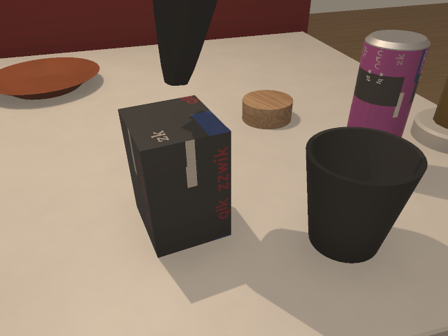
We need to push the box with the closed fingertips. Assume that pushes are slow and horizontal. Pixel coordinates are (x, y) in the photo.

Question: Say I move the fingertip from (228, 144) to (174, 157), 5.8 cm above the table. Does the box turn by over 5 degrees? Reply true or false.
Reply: true
